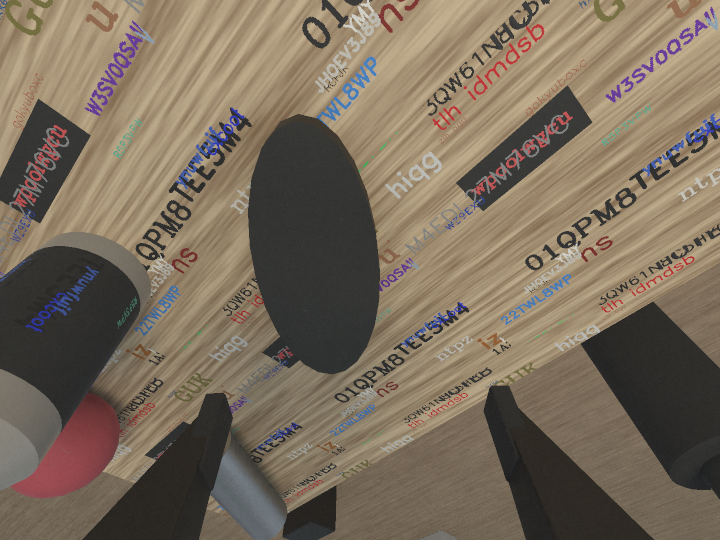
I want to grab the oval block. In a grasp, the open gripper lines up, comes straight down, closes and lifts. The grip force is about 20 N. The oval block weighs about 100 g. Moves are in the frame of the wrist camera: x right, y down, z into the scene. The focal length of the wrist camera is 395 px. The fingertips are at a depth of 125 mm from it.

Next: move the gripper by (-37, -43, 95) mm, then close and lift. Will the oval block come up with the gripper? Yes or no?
No

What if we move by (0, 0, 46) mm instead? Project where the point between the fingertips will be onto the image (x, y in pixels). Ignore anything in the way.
(358, 366)

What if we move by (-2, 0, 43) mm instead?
(354, 368)
